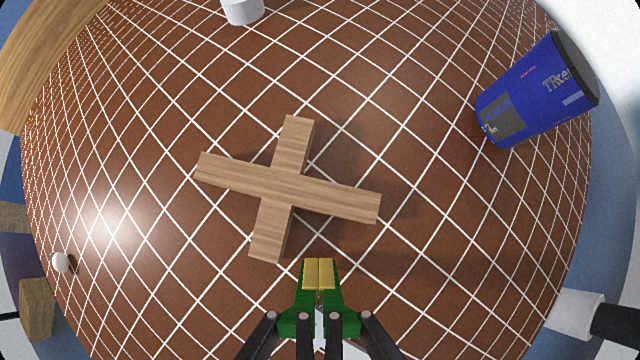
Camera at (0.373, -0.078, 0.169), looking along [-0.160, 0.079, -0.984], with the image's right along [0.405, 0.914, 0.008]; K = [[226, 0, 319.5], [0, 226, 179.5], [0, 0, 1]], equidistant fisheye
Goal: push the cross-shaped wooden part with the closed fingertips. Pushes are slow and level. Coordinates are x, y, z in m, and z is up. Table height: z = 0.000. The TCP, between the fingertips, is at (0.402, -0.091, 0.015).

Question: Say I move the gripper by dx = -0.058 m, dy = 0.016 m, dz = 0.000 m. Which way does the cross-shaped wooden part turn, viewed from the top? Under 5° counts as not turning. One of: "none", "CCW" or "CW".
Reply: CCW

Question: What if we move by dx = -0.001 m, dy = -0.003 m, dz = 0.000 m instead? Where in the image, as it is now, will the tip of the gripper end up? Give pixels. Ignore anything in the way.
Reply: (314, 266)

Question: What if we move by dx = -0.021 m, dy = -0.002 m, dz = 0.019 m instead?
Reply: (301, 243)
